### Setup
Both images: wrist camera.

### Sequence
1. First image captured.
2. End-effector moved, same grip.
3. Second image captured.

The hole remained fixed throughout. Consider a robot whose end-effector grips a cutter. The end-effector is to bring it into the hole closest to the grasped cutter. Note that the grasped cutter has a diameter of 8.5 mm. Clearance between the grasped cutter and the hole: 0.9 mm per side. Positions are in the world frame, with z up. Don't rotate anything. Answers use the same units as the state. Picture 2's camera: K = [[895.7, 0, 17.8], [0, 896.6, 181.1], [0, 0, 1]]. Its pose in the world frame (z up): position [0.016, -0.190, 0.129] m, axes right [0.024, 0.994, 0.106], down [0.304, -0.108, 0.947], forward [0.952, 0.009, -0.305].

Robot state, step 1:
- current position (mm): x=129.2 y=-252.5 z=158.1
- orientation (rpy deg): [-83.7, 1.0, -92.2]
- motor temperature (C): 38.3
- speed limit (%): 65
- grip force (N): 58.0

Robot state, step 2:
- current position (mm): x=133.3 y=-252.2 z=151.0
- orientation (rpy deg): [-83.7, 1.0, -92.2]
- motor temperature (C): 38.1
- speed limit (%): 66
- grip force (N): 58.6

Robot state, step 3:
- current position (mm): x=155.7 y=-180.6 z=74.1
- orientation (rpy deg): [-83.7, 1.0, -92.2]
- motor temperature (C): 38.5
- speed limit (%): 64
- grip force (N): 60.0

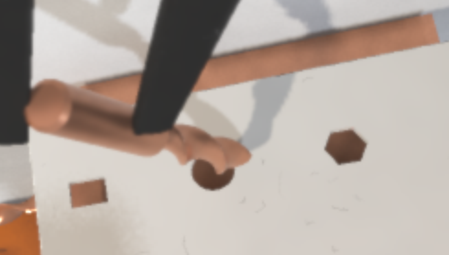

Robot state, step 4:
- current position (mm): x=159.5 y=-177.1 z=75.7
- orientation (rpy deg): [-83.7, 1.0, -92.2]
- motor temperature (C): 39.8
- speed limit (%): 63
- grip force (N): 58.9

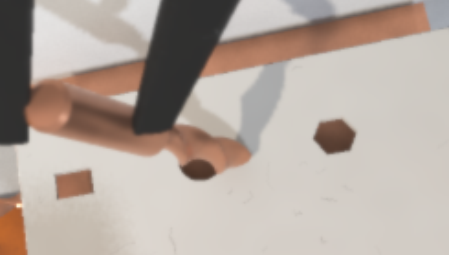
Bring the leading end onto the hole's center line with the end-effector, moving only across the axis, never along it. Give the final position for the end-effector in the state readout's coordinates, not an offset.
x=161.4 y=-184.6 z=73.9
